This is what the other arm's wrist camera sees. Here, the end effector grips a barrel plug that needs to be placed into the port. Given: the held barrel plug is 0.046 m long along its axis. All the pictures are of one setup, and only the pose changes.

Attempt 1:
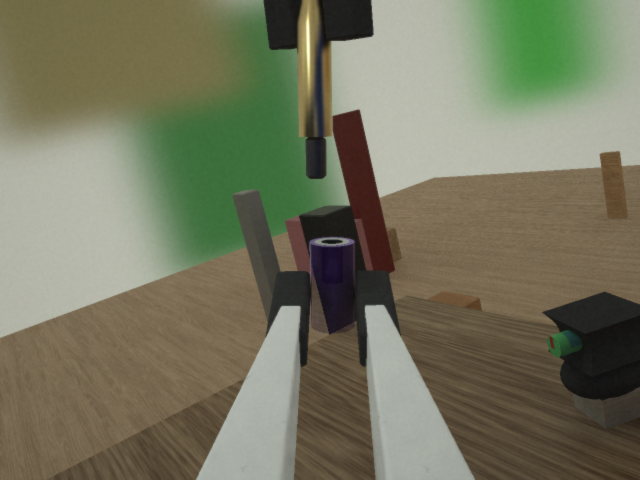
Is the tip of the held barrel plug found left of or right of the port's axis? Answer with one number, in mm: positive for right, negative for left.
-4
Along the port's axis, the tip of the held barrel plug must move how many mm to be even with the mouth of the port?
17 mm

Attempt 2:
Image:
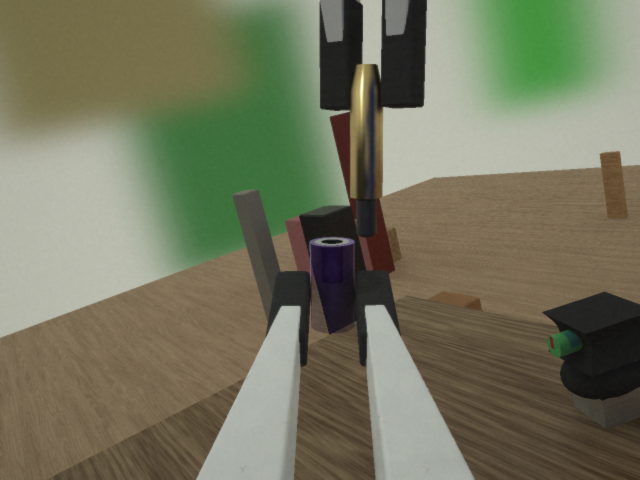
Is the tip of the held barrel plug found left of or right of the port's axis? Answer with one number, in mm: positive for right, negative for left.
9
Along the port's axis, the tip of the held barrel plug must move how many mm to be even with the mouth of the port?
1 mm

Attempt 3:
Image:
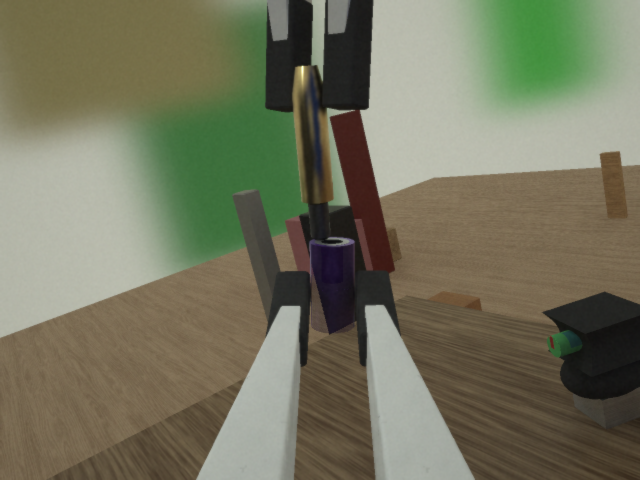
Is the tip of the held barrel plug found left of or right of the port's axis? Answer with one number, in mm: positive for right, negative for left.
-3
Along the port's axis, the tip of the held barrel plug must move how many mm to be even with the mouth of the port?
0 mm

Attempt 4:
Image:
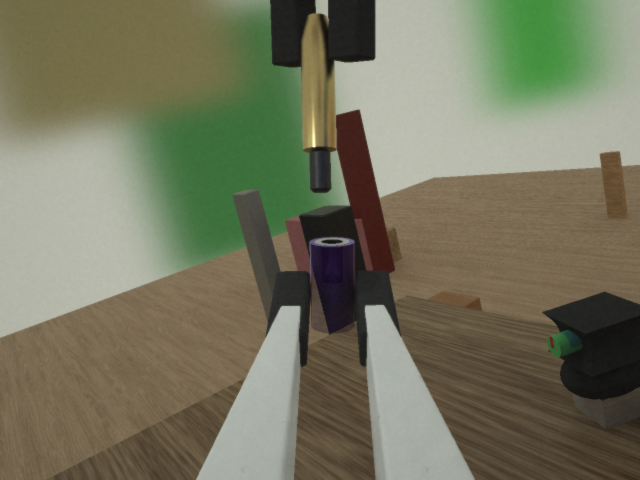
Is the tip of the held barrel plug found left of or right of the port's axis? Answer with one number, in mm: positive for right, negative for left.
-3
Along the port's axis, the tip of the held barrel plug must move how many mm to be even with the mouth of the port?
14 mm

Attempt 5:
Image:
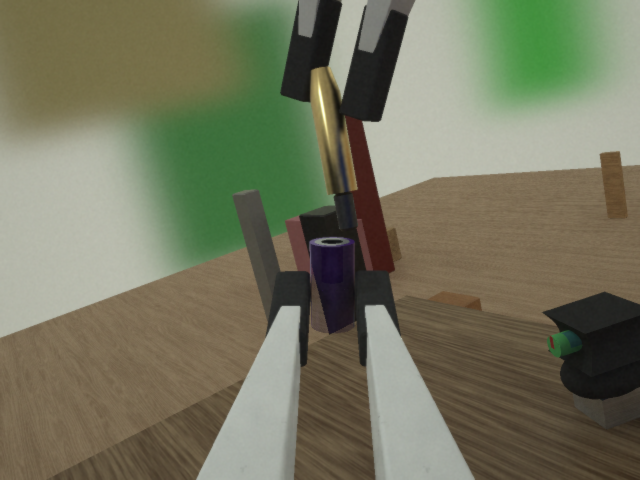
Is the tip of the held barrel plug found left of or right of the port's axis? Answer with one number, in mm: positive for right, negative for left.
5
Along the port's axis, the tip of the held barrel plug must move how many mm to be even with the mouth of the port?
2 mm

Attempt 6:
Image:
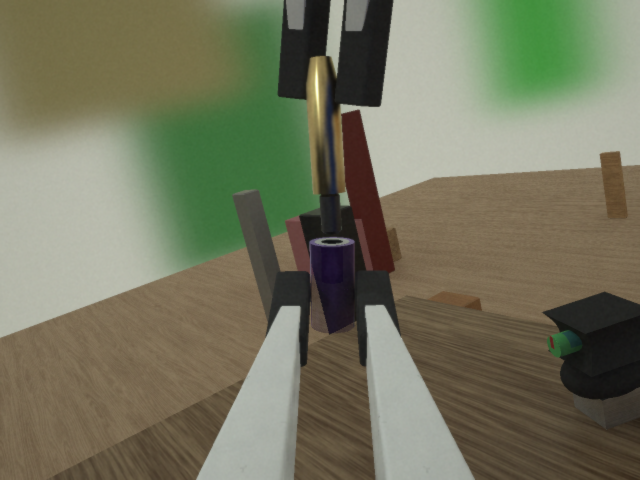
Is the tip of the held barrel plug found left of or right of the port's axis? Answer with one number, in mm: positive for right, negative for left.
0
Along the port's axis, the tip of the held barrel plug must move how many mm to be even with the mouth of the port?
2 mm

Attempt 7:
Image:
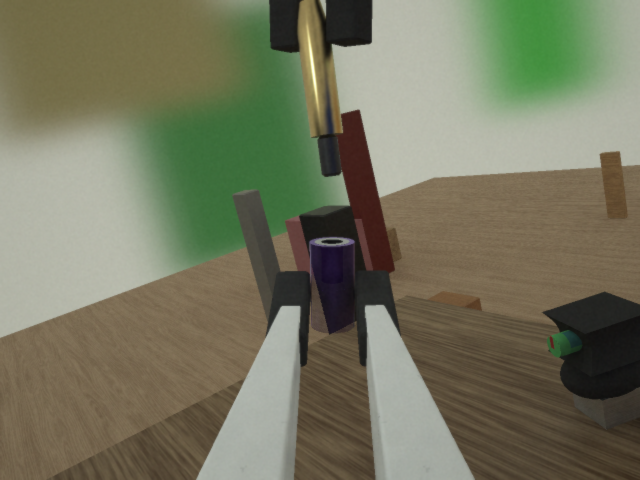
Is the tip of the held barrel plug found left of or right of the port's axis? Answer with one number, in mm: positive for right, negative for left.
0
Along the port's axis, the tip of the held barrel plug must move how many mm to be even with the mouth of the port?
17 mm

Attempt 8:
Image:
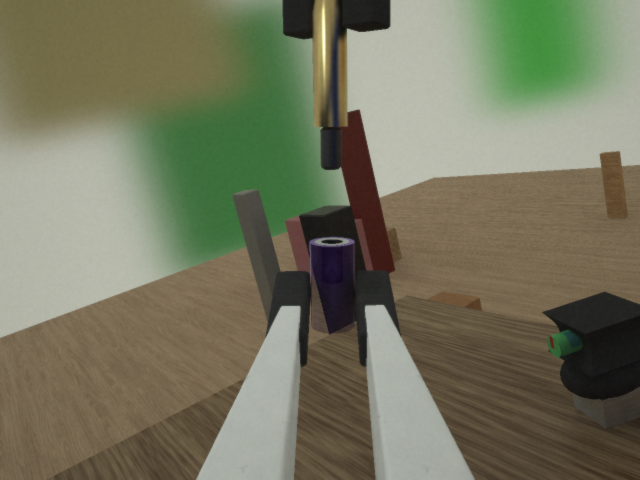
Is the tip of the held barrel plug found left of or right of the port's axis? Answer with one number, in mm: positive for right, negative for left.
0
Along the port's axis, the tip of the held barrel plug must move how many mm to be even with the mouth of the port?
20 mm
